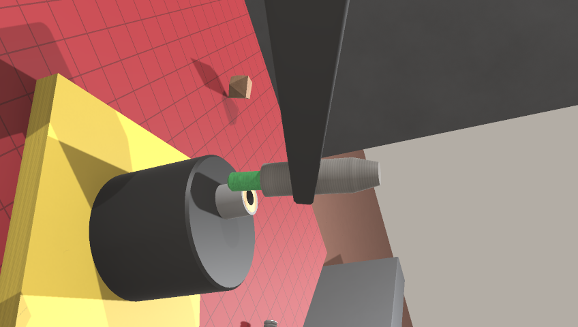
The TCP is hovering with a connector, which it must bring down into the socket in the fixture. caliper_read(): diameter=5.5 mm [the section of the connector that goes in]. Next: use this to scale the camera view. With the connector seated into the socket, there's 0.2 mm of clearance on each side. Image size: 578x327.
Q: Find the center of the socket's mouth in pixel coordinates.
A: (249, 197)
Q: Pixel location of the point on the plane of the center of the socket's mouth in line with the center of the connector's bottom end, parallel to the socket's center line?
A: (203, 187)
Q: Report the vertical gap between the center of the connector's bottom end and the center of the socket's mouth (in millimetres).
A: 8.9 mm
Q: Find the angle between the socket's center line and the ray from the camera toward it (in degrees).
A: 65°
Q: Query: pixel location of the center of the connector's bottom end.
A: (229, 182)
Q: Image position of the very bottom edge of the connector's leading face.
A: (230, 188)
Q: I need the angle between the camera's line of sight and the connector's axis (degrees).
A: 67°
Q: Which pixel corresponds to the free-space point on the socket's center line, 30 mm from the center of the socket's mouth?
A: (330, 182)
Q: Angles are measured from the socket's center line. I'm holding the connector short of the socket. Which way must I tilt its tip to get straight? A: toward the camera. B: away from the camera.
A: B
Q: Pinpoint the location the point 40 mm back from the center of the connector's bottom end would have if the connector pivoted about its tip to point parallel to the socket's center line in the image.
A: (363, 155)
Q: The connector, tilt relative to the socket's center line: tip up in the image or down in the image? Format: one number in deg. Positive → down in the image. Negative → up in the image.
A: -7
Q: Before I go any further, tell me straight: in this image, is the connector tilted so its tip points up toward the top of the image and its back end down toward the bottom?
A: Yes
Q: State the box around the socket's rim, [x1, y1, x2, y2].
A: [246, 189, 253, 205]
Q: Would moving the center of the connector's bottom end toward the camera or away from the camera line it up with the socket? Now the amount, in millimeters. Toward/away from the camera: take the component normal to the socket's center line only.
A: Away, 30.5 mm
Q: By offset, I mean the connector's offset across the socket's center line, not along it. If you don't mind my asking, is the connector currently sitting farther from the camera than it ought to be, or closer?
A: closer
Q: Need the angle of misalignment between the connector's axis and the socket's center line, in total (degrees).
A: 8°
